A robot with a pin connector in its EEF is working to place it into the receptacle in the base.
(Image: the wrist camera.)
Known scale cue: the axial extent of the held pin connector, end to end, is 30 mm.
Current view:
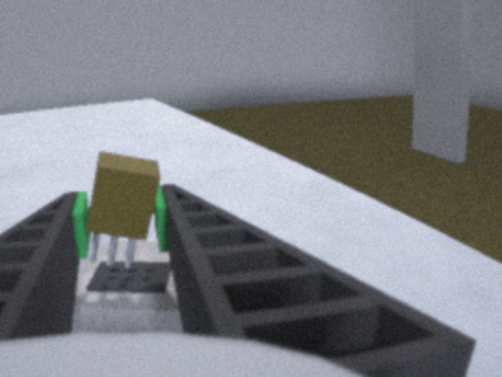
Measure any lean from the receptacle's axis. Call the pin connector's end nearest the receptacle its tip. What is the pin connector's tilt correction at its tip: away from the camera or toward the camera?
The tip needs 9° toward the camera.
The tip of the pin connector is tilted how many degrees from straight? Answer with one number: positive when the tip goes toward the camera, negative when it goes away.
-9°
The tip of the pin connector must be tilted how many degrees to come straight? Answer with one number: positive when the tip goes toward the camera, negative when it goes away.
+9°
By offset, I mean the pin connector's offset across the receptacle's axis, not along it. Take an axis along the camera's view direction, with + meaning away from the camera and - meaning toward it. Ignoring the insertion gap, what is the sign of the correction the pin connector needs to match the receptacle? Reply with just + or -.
+
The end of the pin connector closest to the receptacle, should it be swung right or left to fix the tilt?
It should be swung right.
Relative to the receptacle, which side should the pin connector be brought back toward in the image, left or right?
Right
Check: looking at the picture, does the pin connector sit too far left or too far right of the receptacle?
Too far left
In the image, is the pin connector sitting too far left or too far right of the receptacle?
Left
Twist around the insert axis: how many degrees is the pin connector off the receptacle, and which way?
12°, counterclockwise
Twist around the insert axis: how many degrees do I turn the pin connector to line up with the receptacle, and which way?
12°, clockwise
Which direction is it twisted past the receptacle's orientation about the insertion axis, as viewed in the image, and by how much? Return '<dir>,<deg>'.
counterclockwise,12
